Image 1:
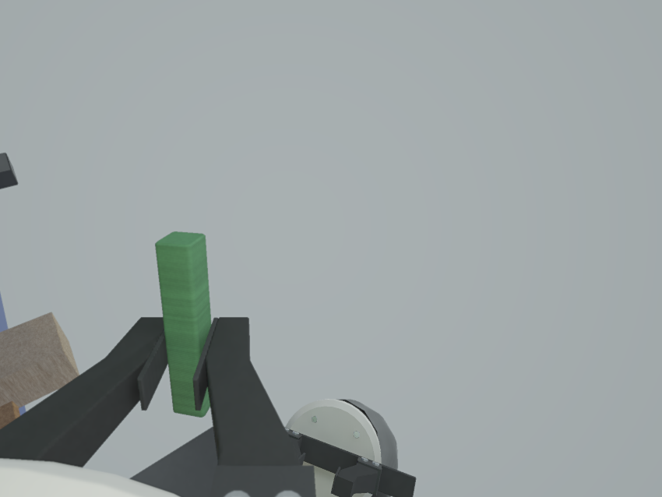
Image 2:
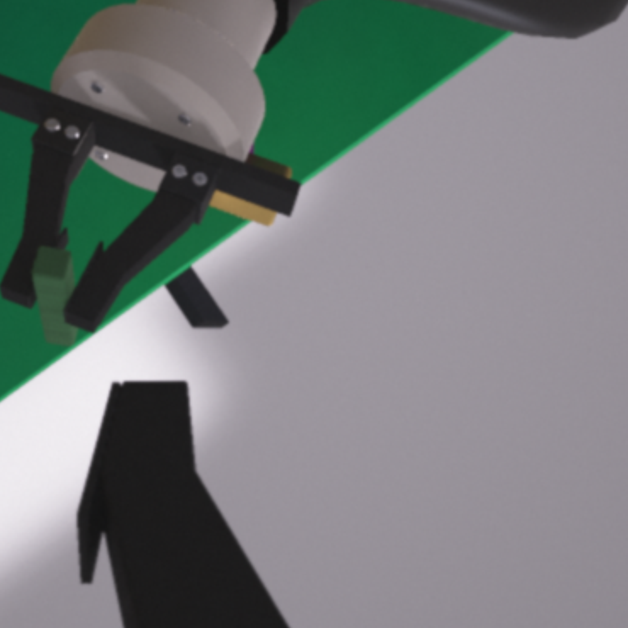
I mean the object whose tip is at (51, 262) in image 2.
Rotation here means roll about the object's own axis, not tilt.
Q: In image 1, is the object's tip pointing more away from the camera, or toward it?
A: away

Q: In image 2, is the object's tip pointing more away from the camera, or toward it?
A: toward

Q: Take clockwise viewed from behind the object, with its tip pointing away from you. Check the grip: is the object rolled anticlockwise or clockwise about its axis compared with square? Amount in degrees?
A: clockwise, 13°

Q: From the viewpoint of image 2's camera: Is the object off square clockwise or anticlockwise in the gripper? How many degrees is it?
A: anticlockwise, 13°
